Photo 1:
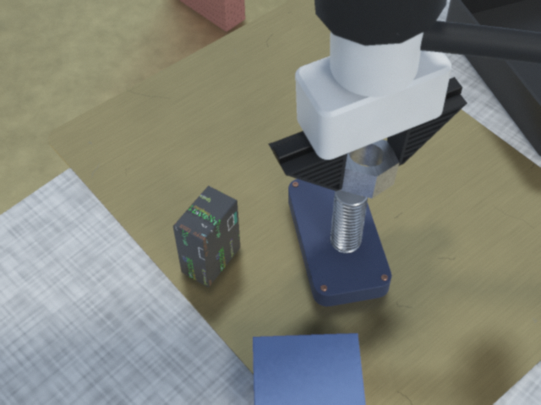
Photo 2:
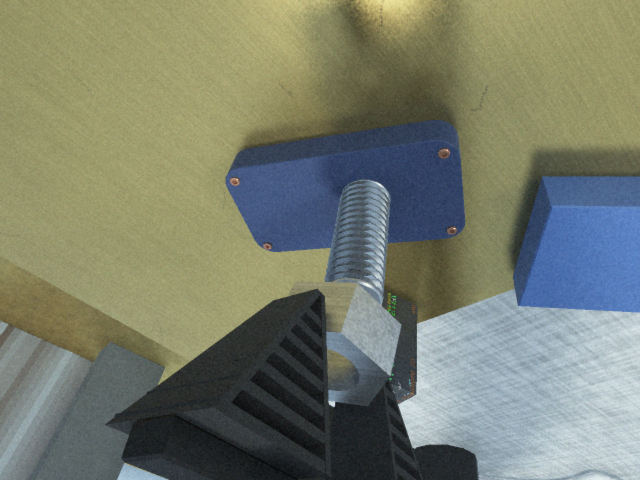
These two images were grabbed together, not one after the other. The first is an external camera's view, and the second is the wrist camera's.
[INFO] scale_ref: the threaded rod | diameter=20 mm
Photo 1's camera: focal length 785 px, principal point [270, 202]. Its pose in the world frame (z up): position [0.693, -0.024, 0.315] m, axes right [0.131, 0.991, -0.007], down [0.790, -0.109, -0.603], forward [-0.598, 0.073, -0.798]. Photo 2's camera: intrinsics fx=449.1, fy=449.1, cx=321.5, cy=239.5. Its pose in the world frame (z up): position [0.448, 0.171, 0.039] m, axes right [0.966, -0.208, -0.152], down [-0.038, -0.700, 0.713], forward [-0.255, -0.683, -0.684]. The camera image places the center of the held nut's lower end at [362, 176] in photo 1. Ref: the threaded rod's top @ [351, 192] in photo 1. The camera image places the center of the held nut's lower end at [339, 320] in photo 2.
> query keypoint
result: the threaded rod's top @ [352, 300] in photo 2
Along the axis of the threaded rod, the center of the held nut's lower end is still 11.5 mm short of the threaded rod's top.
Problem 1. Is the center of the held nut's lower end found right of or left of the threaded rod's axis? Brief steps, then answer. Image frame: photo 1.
Leading end at [362, 176], threaded rod at [351, 192]
Gap along the axis ≈ 11.5 mm
Pushed straight on, it lands at [360, 188]
Its miss has a component of 8.4 px right
Scale that way ≈ 1.72 px/mm
Offset = 8.4 / 1.72 = 4.9 mm
So: right
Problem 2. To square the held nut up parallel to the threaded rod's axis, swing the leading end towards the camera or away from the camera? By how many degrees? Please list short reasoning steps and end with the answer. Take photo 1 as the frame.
If it were straight, the held nut would be seen about 39° from end-on
It's seen about 48° from end-on
Its tail end leans 48 - 39 = 9° away from the camera, so its leading end points towards the camera
So: away, 9°
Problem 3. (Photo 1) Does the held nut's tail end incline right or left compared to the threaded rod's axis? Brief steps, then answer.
Leading end at [362, 176]
10 mm back along its center line: [364, 163]
If it were straight, that would be at [363, 165]
The difference has a component of 0.9 px right
At about 1.79 px/mm, that's 0.9 / 1.79 = 0.5 mm
Its tail end leans asin(0.5 / 10) = 3° that way, so its leading end points left
So: right
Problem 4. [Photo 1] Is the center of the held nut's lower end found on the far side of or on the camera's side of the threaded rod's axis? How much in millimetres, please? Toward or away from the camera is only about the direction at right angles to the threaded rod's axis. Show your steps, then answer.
Photo 1: leading end at [362, 176], threaded rod at [351, 192]
Photo 2: leading end at [339, 320], threaded rod at [352, 300]
Let g be the gap along the axis, d the offset away from photo 1's camera, and s the offset to the right in photo 1
s ≈ 4.9 mm
In photo 1 it looks 9.6 mm out along the axis: 0.62 g + 0.79 d - 0.01 s = 9.6
In photo 2 it looks 6.3 mm out along the axis: 0.81 g - 0.03 d - 0.59 s = 6.3
Solving: g = 11.5 mm, d = 3.2 mm
So: far side, 3.2 mm
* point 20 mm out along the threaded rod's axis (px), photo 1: [354, 170]
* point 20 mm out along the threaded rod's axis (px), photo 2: [344, 355]
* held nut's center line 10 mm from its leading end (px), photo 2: [329, 347]
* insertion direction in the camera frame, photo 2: [0.15, -0.71, 0.68]
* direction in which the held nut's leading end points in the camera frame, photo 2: [0.29, -0.64, 0.71]
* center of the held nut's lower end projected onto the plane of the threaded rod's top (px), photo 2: [344, 289]
